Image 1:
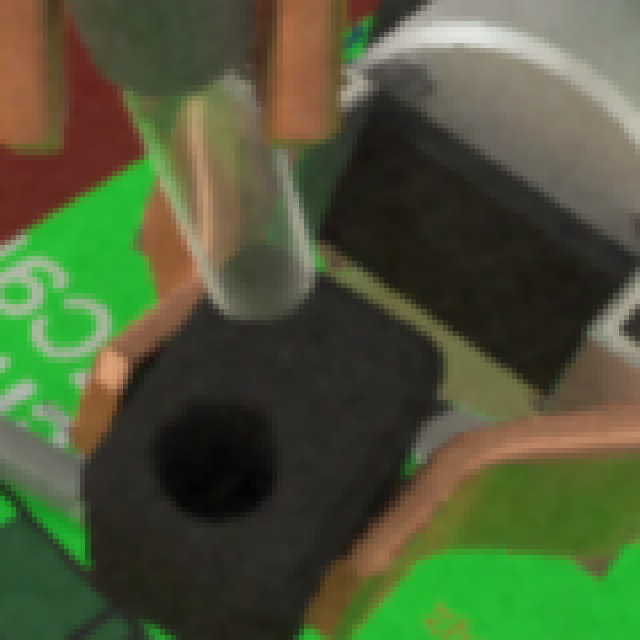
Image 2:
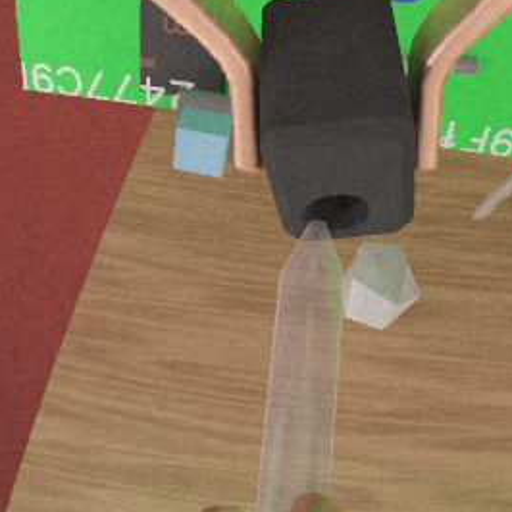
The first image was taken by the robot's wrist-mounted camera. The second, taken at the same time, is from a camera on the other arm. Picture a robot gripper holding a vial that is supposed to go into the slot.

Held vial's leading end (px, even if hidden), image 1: (271, 304)
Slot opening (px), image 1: (218, 458)
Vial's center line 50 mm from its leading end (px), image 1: (179, 46)
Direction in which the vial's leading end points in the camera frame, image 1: [0.23, 0.43, 0.87]
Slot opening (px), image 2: (337, 215)
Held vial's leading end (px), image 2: (317, 223)
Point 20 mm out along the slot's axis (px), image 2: (345, 317)
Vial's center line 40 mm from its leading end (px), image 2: (294, 483)
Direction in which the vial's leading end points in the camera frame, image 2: [0.08, -0.87, 0.49]
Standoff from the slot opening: 9.0 mm
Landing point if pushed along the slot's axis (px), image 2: (315, 176)
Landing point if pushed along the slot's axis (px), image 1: (265, 340)
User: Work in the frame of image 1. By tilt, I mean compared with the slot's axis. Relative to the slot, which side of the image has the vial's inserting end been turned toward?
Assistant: Right
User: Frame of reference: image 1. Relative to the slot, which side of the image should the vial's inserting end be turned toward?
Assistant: Left
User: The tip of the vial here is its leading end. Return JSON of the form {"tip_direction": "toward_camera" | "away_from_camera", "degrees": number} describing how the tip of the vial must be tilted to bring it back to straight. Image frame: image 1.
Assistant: {"tip_direction": "toward_camera", "degrees": 4}
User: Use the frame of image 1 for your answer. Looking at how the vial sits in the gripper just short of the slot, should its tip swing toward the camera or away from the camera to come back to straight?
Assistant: Its tip should swing 4° toward the camera.
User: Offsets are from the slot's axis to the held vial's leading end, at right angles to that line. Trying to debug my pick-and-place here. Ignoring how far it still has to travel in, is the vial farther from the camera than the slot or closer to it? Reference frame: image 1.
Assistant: Farther
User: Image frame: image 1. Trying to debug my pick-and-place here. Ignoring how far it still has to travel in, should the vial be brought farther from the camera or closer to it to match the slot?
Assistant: Closer
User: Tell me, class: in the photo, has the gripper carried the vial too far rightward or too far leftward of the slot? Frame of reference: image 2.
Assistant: It has carried it too far leftward.
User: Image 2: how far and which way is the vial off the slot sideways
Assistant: 3.5 mm left
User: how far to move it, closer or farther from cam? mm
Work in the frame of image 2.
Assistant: farther, 12.5 mm
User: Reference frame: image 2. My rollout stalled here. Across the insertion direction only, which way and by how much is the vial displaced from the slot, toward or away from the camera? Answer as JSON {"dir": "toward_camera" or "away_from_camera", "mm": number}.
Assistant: {"dir": "toward_camera", "mm": 12.5}
